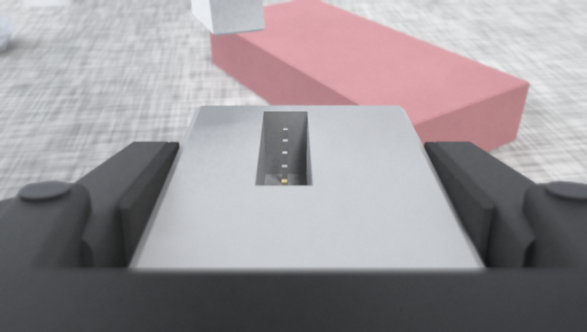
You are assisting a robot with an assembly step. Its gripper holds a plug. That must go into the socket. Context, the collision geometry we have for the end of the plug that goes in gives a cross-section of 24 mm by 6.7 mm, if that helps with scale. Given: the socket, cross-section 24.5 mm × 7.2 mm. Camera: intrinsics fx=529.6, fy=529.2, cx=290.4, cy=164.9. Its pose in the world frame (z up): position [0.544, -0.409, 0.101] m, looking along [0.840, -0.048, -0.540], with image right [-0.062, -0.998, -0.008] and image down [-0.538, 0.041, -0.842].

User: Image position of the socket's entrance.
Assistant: (284, 143)
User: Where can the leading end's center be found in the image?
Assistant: (224, 22)
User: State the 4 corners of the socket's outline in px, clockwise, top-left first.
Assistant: (263, 111), (307, 111), (312, 185), (254, 185)
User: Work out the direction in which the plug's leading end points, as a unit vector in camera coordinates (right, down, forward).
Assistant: [0.07, 0.92, 0.39]
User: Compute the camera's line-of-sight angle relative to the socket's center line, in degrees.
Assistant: 64
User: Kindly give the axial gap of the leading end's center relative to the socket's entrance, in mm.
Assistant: 15.3
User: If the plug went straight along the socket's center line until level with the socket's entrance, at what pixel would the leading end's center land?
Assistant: (230, 117)
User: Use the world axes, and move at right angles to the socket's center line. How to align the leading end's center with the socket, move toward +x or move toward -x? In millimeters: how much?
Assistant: 10.2 mm -x
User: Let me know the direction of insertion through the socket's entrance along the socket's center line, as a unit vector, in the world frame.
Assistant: [-0.08, 0.01, -1.00]
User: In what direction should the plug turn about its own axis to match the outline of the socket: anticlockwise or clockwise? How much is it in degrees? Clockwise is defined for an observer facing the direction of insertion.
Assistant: 16° clockwise
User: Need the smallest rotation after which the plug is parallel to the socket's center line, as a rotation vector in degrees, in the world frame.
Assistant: [4, -5, 0]
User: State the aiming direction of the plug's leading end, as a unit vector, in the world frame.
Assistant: [-0.17, -0.05, -0.98]
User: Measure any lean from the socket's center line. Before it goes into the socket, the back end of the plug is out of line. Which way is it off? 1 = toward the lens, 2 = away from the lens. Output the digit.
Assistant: 2
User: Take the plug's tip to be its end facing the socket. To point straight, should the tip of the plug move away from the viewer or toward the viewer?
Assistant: away
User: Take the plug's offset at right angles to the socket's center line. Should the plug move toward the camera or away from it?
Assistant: toward
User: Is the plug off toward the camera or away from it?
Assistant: away
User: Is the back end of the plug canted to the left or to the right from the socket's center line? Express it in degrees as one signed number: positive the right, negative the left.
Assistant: -3
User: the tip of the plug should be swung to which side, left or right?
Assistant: left
